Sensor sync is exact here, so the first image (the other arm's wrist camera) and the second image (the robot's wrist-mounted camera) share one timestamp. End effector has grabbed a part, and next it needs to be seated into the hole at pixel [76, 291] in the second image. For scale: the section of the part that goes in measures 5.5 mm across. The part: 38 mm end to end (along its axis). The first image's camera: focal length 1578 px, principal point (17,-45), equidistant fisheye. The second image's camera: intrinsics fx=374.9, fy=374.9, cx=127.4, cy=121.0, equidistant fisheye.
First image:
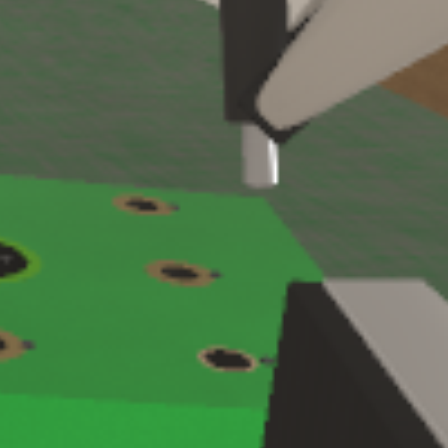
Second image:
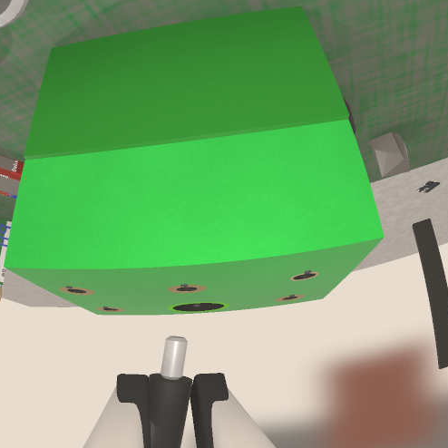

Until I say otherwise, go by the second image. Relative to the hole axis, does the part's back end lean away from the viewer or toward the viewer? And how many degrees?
away, 12 degrees
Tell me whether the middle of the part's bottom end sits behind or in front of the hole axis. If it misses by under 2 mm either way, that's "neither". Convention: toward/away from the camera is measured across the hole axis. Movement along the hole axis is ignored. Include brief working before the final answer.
The second image: tip at (177,337), hole at (76,291)
The first image: tip at (261,187), hole at (142,205)
Let g be the gap along the axis, d the offset away from the second image's camera, and s the offset to the right in the second image
s ≈ 28.1 mm
In the second image it looks 10.2 mm out along the axis: 0.98 g + 0.2 d - 0.02 s = 10.2
In the first image it looks 18.2 mm across the axis (right is positive): -1.0 d - 0.07 s = 18.2
Solving: g = 15.1 mm, d = -20.2 mm
Final answer: in front
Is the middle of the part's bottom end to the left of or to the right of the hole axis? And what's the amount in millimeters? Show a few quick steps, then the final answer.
Tip at (177,337), hole at (76,291)
Gap along the axis ≈ 15.1 mm
Pushed straight in, it lands at (177,280)
Its miss has a component of 99.5 px to the right
Scale that way ≈ 3.54 px/mm
Offset = 99.5 / 3.54 = 28.1 mm
Final answer: right, 28.1 mm
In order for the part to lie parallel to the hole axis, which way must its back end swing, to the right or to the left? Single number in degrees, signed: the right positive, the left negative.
6
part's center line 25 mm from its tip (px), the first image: (254,29)
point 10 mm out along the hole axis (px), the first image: (151,152)
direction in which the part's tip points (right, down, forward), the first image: [0.06, 1.00, 0.02]
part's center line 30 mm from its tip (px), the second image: (159,443)
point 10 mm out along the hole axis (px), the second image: (74,322)
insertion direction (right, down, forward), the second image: [0.04, -0.79, 0.61]
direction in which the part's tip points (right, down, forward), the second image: [0.15, -0.89, 0.43]
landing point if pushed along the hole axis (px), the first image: (245,275)
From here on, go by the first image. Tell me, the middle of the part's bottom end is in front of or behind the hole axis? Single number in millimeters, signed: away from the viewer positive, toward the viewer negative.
-28.8
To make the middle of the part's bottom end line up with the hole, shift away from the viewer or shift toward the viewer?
away
